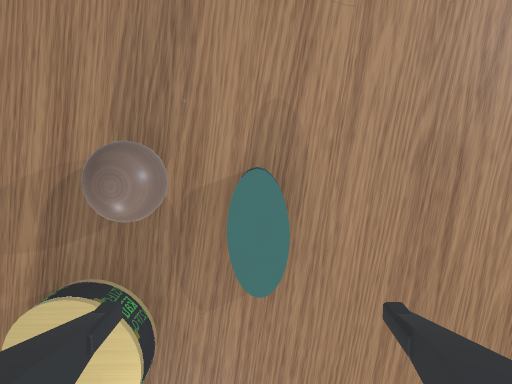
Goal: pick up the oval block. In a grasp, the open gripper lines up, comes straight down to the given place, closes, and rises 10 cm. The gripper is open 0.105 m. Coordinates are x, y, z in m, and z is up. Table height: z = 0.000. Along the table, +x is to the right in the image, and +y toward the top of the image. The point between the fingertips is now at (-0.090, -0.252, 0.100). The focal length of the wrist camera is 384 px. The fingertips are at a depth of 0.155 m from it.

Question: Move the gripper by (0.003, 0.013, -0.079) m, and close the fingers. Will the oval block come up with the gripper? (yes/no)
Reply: no
